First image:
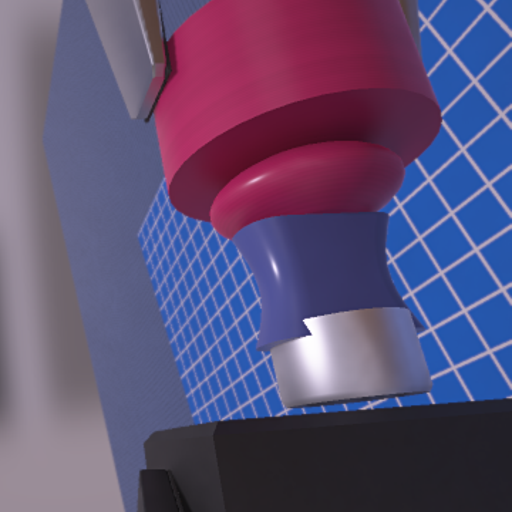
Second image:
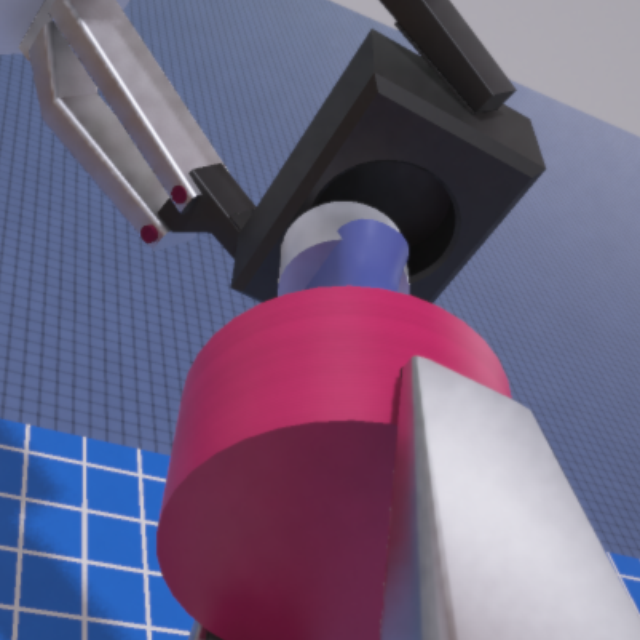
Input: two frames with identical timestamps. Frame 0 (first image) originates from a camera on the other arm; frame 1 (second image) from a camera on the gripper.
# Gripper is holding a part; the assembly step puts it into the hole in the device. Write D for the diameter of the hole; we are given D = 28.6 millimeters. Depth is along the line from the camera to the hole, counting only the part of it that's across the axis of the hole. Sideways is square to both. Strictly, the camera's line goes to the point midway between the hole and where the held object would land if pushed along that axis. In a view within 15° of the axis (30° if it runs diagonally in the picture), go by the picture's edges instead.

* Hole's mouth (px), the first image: [302, 417]
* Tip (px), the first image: [354, 400]
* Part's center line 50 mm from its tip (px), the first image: [292, 165]
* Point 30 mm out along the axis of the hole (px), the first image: [270, 270]
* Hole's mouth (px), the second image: [384, 226]
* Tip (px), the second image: [342, 252]
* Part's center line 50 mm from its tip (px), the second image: [345, 425]
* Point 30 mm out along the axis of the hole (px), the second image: [389, 320]
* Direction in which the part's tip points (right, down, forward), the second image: [0.05, -0.60, 0.80]
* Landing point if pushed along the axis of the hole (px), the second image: [342, 246]
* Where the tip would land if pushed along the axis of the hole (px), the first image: [357, 412]
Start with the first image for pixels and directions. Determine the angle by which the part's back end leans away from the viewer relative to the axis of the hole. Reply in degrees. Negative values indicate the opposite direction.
0
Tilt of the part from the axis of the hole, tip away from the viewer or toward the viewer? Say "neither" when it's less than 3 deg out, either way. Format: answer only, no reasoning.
neither
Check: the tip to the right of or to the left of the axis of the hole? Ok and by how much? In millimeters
Right, 9 mm
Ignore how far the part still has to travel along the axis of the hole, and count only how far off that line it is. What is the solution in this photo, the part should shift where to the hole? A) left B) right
A
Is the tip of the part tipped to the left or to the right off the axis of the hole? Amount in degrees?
Right, 1 deg
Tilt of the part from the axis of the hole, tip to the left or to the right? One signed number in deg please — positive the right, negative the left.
1
